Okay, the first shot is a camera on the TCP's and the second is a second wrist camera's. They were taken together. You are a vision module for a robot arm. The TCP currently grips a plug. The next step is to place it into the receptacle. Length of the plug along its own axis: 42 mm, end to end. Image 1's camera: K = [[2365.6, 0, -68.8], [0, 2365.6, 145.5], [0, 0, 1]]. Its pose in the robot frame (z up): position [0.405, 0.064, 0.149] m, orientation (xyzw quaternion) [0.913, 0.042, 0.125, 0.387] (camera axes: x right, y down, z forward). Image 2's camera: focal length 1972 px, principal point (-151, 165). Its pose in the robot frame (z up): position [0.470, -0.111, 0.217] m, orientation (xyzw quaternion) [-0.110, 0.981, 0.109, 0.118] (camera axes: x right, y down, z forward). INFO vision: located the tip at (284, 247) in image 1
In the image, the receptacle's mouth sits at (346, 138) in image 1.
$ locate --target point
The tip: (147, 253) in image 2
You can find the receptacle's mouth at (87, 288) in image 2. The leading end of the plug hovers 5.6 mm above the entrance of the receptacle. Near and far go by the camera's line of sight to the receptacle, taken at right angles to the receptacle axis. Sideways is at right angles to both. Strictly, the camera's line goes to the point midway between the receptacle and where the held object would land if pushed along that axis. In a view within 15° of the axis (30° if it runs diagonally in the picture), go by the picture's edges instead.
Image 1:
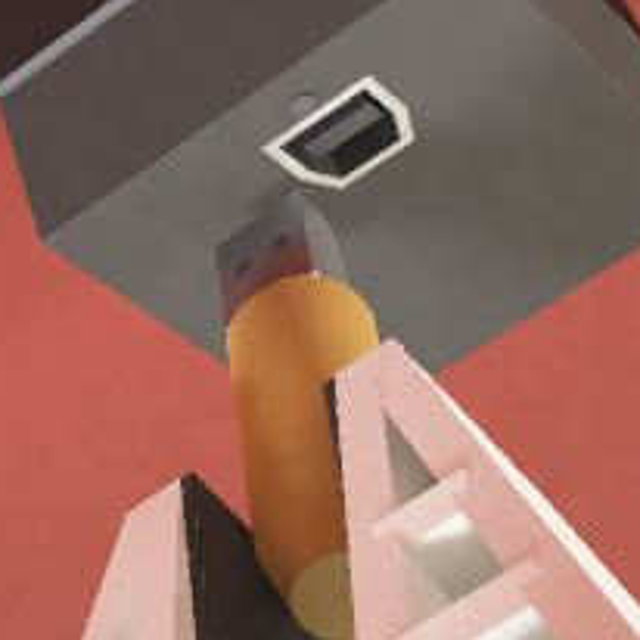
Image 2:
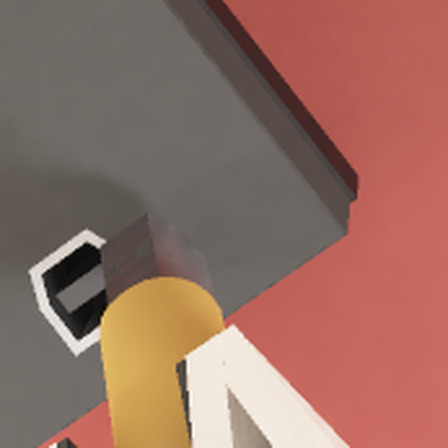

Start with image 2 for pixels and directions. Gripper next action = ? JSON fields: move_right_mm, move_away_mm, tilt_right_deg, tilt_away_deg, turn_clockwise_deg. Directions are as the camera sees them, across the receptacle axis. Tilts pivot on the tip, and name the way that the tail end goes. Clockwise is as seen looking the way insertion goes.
{"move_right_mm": -3.5, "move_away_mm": 7.4, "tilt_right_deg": -19, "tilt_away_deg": -12, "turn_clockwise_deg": 0}
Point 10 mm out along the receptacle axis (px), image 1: (387, 232)
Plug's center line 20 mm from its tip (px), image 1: (312, 395)
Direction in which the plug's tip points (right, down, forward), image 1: [0.03, -0.49, 0.87]
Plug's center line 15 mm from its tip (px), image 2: (164, 344)
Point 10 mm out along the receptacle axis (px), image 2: (72, 314)
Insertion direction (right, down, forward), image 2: [0.25, -0.19, 0.95]
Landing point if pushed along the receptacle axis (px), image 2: (153, 240)
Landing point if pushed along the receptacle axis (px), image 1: (263, 195)
